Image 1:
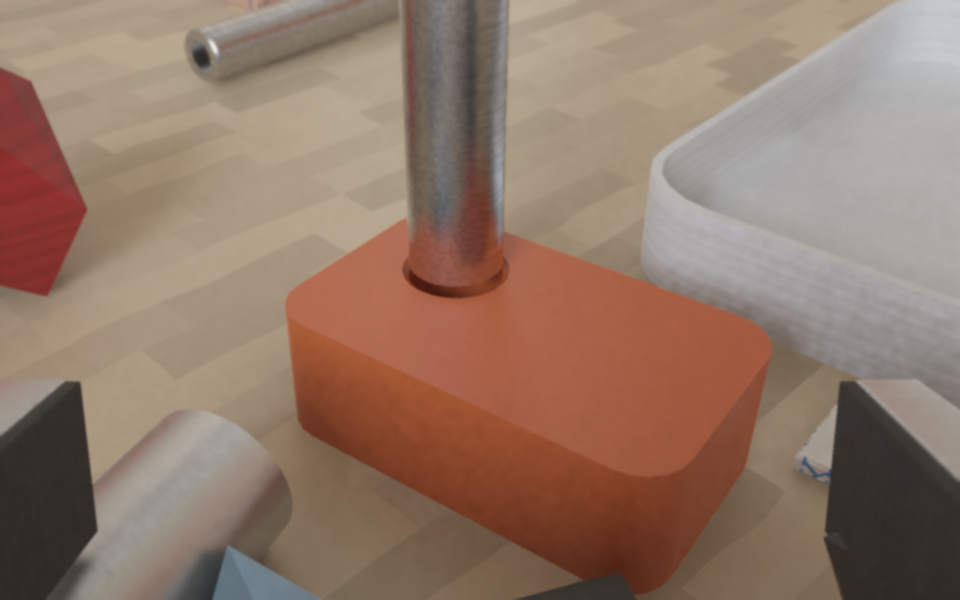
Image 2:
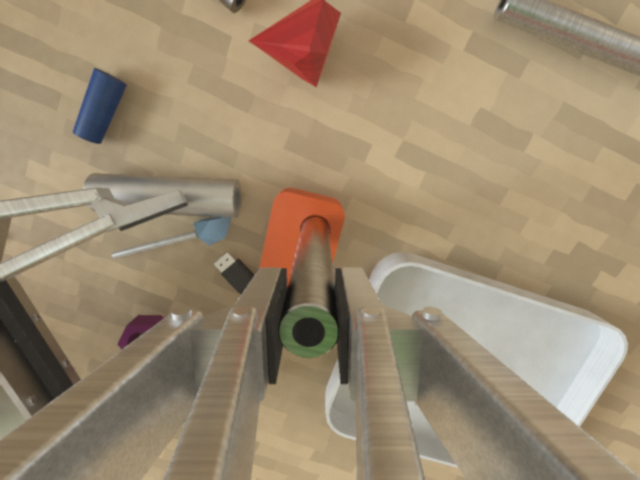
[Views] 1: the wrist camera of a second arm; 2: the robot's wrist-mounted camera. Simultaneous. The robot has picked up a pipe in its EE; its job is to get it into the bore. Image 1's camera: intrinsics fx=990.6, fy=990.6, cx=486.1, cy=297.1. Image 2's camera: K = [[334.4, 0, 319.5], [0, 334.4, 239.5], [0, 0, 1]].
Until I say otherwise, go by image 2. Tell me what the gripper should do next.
It's lined up and straight, so push it straight in.
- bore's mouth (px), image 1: (456, 268)
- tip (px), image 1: (455, 260)
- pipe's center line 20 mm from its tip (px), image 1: (455, 164)
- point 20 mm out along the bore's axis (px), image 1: (456, 173)
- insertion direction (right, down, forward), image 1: [-0.02, 0.83, 0.56]
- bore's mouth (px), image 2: (315, 229)
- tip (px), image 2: (315, 230)
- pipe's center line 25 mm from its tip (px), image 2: (314, 240)
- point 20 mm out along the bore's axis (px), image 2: (314, 237)
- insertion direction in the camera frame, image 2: [0.00, -0.27, 0.96]
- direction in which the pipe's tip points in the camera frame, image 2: [0.00, -0.26, 0.97]
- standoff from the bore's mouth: 1.8 mm
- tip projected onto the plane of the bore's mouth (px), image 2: (315, 229)
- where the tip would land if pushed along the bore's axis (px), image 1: (455, 268)
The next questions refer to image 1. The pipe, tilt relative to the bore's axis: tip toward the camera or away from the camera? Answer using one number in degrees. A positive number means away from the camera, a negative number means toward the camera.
0
